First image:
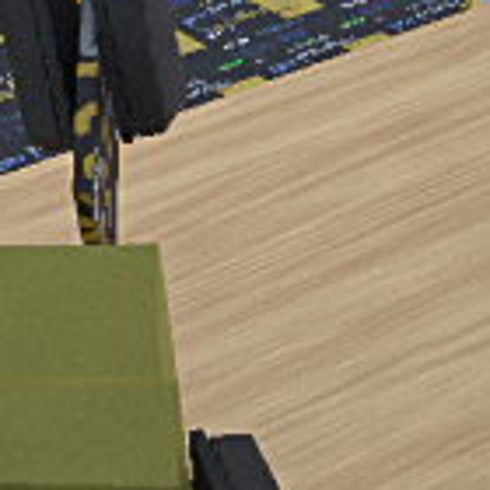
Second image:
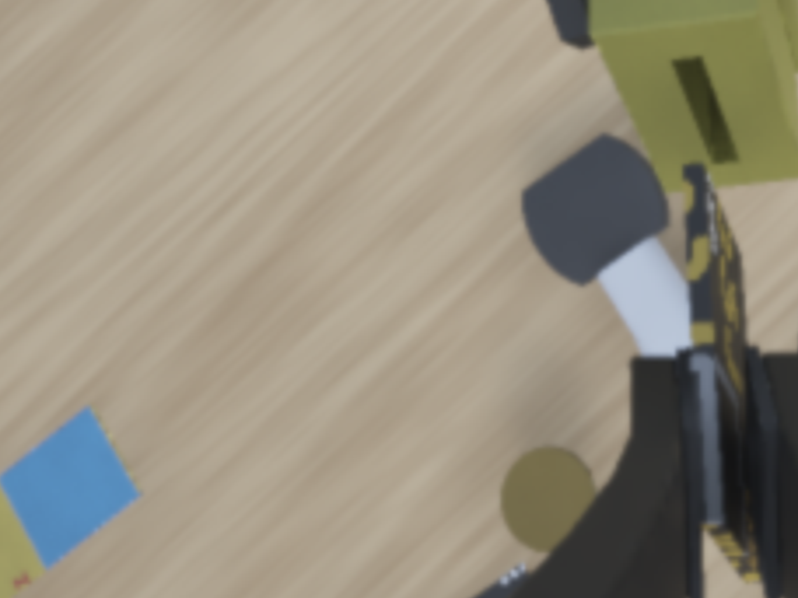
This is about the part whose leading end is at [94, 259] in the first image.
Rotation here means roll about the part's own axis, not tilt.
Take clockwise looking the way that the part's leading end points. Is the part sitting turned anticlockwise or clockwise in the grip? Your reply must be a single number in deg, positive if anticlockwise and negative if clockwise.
+11

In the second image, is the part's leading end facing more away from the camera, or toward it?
Away

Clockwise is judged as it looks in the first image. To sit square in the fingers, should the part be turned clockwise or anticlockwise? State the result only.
Anticlockwise

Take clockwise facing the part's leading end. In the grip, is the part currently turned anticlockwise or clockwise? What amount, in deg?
Clockwise, 11°
